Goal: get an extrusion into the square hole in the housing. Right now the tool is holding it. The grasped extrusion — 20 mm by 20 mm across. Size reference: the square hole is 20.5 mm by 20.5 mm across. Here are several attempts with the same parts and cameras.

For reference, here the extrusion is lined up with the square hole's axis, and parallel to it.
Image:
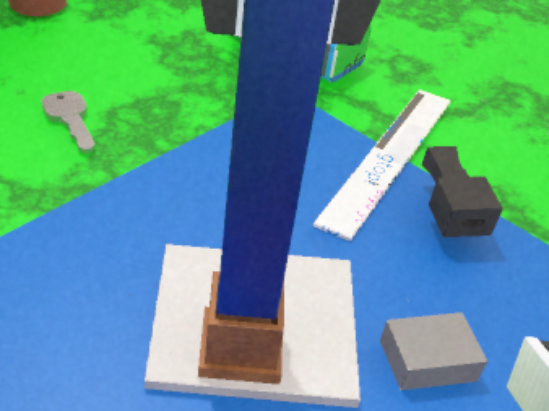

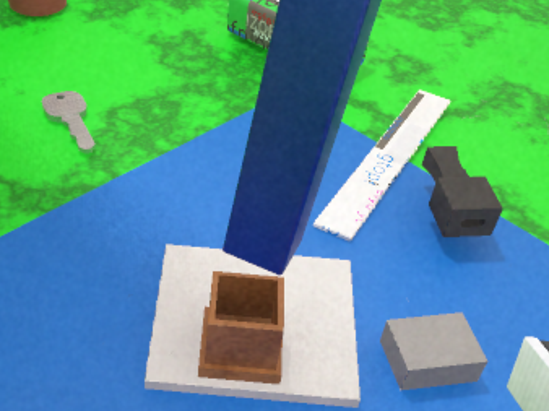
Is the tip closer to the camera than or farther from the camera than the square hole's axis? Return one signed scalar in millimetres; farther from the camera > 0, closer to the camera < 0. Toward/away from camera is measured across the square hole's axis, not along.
-0.4
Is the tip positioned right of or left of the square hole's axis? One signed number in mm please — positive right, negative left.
2.5
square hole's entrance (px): (247, 299)

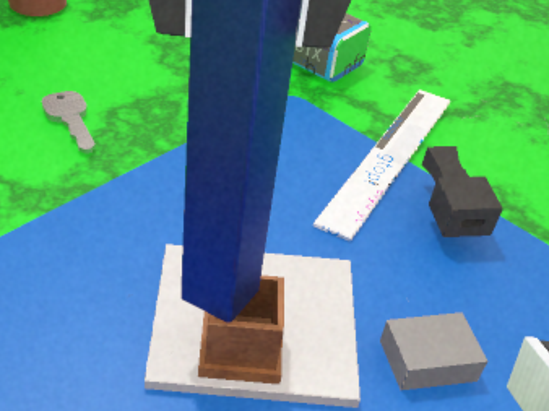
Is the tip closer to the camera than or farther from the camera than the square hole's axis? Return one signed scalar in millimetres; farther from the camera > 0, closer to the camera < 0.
1.3
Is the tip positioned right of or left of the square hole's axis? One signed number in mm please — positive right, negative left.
-9.3
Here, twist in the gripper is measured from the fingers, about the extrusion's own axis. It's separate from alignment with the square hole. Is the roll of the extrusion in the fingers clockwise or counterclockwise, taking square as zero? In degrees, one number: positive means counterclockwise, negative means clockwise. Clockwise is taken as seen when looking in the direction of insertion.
-29
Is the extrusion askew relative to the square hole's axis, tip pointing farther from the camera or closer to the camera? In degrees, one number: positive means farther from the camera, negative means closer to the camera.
0
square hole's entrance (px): (247, 299)

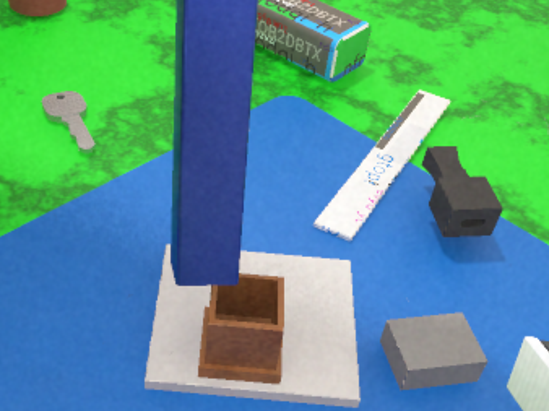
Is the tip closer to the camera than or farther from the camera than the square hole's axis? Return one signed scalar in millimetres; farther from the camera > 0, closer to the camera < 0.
0.6
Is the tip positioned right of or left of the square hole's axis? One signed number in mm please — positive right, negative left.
-15.3
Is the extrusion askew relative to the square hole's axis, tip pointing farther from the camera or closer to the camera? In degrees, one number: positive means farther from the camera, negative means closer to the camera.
-20
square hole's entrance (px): (247, 299)

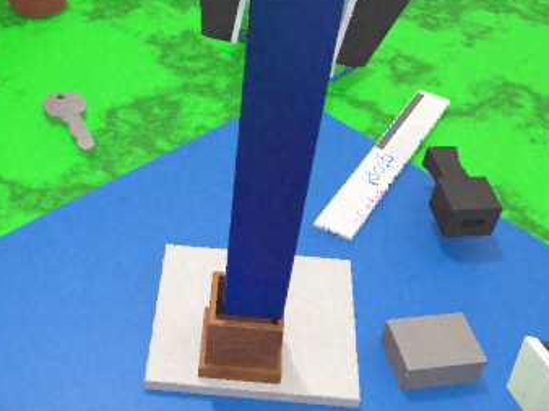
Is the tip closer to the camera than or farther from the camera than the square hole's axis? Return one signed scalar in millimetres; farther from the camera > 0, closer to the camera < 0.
0.7
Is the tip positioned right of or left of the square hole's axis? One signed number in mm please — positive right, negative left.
1.9
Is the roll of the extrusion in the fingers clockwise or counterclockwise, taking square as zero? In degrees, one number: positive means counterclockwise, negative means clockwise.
0
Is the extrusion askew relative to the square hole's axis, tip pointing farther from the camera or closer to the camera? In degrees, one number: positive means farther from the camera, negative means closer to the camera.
4
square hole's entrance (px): (247, 299)

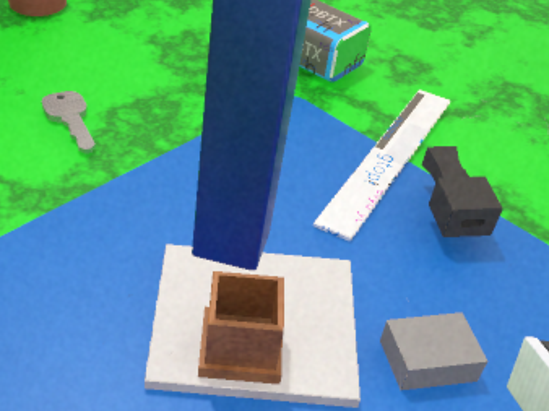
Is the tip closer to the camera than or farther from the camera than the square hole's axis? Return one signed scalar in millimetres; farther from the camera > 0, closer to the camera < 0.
-4.6
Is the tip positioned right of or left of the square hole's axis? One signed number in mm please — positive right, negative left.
-7.1
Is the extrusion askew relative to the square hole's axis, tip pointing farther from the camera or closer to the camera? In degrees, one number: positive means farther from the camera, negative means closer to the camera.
-2
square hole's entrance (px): (247, 299)

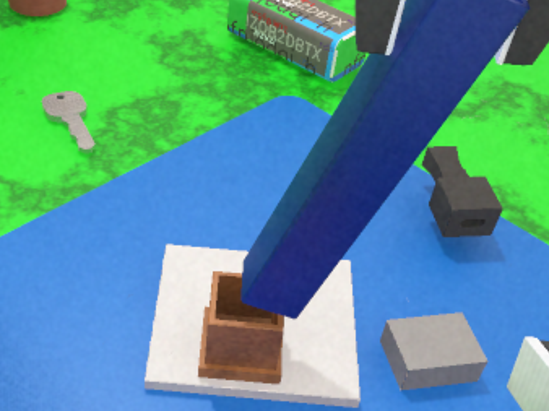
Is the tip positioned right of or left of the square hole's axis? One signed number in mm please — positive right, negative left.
6.9
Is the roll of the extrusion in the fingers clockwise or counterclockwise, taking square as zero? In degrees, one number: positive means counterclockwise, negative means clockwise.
0
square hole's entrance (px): (247, 299)

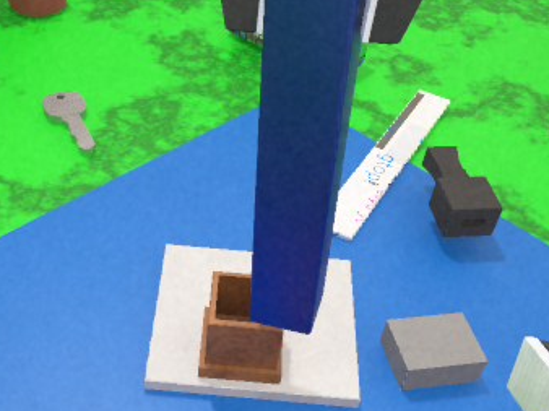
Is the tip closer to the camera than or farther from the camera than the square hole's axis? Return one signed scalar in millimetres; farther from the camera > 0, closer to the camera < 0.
-8.1
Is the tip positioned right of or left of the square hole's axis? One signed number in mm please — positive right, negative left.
13.1
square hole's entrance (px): (247, 299)
